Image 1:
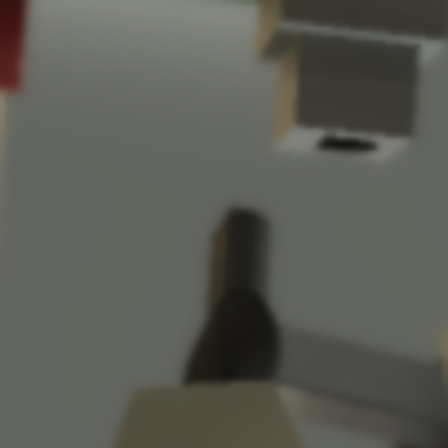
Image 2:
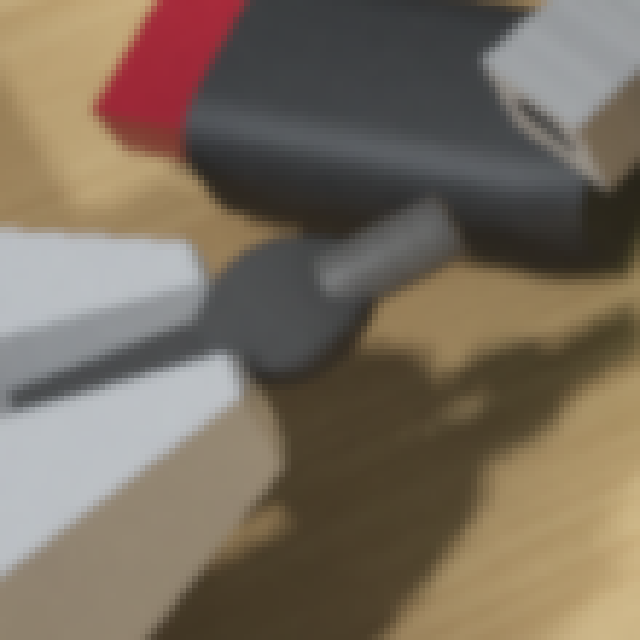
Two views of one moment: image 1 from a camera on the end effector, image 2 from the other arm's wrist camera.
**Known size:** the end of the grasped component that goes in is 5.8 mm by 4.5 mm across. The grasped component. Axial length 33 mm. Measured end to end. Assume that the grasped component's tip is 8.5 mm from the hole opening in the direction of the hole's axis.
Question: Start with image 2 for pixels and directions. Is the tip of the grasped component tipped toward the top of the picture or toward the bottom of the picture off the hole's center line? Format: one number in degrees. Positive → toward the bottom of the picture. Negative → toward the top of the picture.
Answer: 17
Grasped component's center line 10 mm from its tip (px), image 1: (232, 333)
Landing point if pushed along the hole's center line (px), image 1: (246, 122)
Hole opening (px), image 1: (341, 144)
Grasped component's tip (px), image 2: (453, 225)
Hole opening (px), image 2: (545, 126)

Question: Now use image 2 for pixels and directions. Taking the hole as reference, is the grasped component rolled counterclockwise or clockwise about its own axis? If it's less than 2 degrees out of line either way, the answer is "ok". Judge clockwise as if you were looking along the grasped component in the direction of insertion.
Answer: Clockwise

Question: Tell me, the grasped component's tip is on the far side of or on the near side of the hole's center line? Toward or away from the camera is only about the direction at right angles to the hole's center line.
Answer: Far side
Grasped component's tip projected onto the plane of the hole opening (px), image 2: (533, 149)
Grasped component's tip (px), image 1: (238, 224)
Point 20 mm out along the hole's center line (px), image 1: (325, 375)

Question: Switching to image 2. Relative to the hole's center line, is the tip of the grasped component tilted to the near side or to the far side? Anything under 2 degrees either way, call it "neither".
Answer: Near side

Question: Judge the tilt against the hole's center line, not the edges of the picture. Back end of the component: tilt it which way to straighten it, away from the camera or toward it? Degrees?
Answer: Toward the camera, 14°
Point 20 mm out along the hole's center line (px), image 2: (344, 317)
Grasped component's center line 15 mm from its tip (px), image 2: (269, 320)

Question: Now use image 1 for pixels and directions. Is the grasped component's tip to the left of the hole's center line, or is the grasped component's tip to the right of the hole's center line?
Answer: Left
